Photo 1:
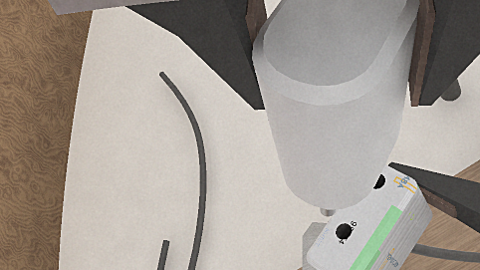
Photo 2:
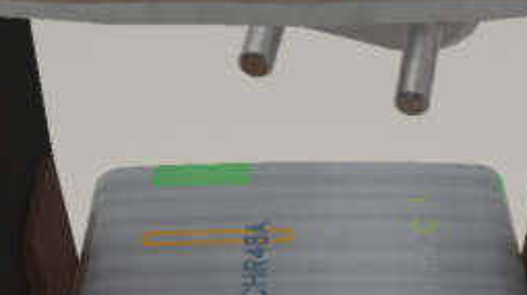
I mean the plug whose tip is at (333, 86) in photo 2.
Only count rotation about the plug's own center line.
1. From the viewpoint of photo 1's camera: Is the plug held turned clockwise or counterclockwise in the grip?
clockwise
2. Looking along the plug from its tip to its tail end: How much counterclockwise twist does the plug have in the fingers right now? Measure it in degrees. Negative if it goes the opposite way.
26
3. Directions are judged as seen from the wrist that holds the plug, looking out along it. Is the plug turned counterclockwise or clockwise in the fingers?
clockwise
